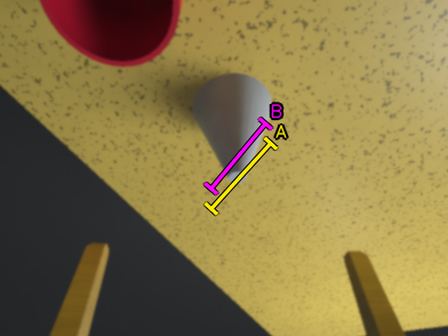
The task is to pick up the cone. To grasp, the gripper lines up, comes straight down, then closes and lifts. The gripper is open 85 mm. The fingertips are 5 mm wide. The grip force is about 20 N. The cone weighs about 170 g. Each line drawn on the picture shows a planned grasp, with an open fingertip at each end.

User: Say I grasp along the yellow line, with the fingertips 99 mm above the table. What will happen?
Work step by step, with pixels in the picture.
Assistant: Open fingertips: (211, 208) and (270, 143)
Way in: clear.
Between the pads: nothing. They close 4 mm short of it.
Answer: The fingers miss it, and close on air.
